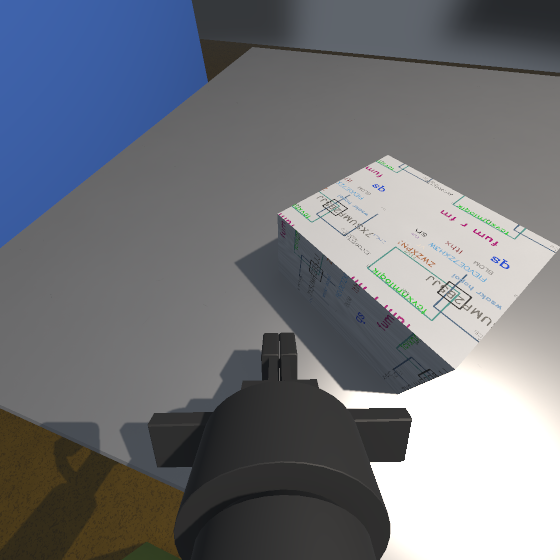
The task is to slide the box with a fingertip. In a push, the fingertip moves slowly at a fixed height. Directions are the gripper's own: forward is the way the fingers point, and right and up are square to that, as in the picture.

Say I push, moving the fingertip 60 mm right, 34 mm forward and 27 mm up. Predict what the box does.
It slides along with almost no turn.

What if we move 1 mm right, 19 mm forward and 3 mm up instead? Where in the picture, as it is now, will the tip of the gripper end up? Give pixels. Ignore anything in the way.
[279, 326]

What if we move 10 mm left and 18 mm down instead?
[263, 370]

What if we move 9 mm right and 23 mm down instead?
[294, 376]

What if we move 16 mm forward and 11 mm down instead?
[279, 346]

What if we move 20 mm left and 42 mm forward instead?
[253, 316]

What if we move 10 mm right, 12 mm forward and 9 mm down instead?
[294, 348]
